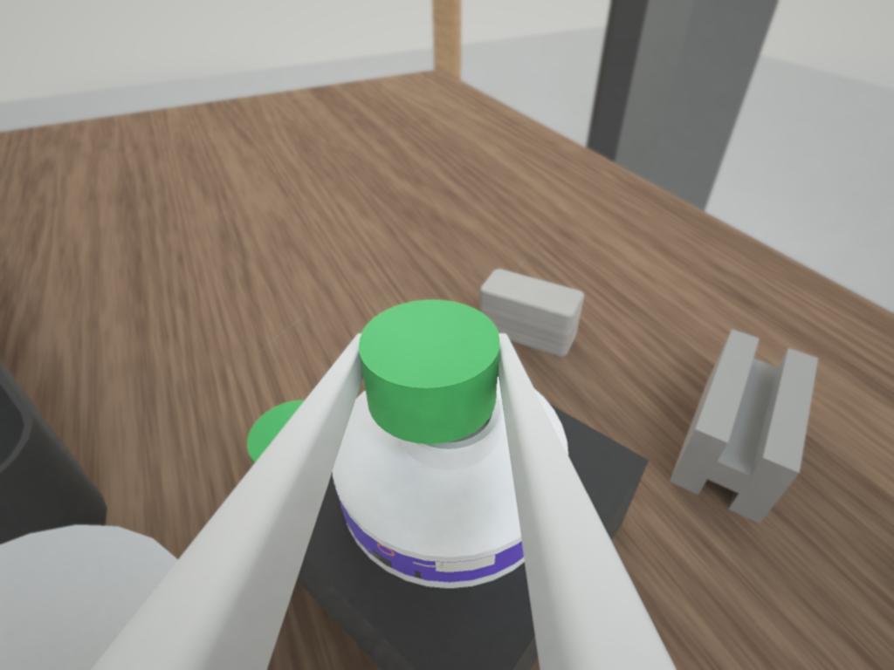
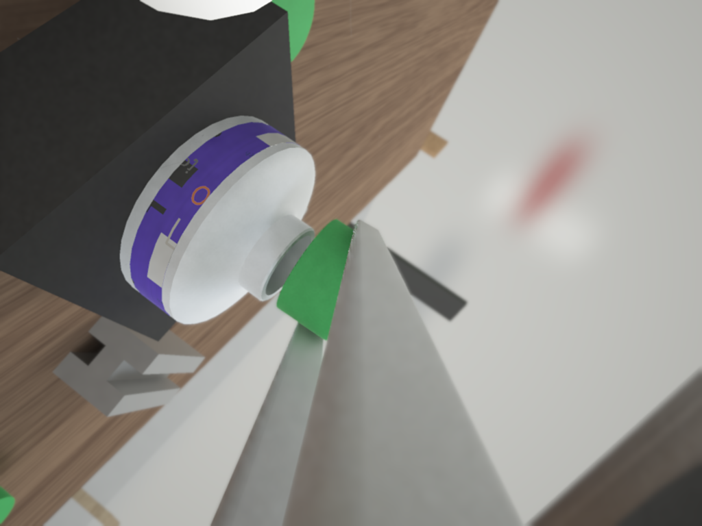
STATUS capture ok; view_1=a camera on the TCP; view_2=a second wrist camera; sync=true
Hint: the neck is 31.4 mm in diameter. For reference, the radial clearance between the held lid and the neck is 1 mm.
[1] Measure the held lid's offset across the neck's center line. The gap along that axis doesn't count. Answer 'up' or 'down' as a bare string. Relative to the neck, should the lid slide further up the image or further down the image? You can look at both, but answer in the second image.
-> down
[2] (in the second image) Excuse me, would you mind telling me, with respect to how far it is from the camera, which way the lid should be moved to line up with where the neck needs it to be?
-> Farther from the camera
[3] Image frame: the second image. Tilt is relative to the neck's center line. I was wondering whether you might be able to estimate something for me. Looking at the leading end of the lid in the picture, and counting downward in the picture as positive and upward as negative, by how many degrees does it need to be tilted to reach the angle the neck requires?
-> -1.7°
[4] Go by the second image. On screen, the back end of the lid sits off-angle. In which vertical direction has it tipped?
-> Up
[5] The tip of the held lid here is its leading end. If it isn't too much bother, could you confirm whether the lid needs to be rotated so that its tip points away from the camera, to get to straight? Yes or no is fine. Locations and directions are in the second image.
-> Yes
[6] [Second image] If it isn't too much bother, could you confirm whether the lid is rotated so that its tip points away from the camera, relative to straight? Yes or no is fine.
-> No
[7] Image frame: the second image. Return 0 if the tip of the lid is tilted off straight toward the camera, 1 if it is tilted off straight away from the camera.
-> 0
